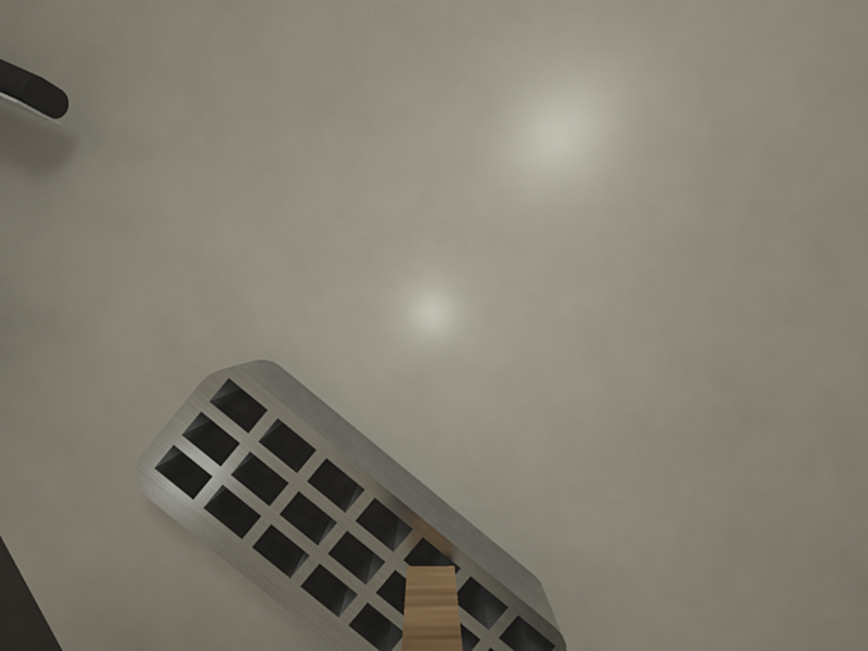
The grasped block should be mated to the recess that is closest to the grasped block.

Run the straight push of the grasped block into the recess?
Not yet. Swing the grasped block's tail end 4° nearer to the camera, pivoting on its leading end. Turn it 40° clockwise, as seen from its tail end. Shift the grasped block 3 mm nearer to the camera. Then push it straight in.
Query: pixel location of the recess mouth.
(432, 564)
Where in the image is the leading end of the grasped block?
(430, 577)
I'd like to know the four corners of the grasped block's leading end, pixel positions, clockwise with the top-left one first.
(409, 567), (451, 566), (451, 588), (409, 588)
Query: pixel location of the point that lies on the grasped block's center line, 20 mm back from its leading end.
(431, 620)
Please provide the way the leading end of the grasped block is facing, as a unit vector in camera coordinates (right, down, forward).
[-0.02, -0.10, 1.00]
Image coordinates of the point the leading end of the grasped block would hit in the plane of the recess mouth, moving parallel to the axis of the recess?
(430, 572)
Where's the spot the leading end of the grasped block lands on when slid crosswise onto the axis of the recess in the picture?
(432, 568)
